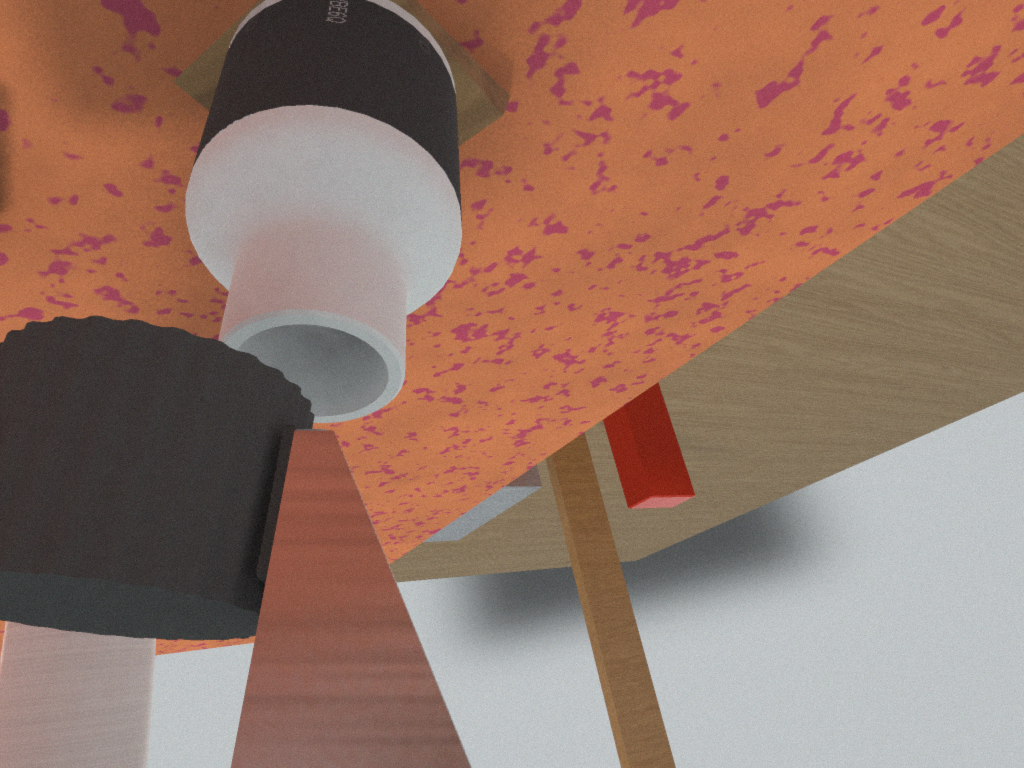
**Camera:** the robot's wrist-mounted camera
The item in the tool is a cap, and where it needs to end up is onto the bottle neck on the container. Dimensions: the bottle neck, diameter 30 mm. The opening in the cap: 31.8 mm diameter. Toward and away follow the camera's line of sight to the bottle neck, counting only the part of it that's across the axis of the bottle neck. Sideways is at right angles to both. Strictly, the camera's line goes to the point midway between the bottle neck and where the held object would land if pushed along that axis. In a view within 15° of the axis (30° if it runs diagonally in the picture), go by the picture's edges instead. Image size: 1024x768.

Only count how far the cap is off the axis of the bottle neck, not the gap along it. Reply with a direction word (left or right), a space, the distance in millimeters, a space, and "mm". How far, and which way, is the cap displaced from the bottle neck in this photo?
left 19 mm
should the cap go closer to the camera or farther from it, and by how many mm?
farther from the camera, 16 mm
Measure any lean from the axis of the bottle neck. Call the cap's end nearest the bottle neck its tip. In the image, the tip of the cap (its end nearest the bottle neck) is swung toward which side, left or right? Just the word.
right
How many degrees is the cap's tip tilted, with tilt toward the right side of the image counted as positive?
3°
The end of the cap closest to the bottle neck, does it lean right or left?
It leans right.
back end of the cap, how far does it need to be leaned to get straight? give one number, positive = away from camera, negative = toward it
-10°
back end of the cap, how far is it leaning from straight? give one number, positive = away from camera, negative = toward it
+10°
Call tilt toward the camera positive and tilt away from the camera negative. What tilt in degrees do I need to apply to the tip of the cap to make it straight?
-10°
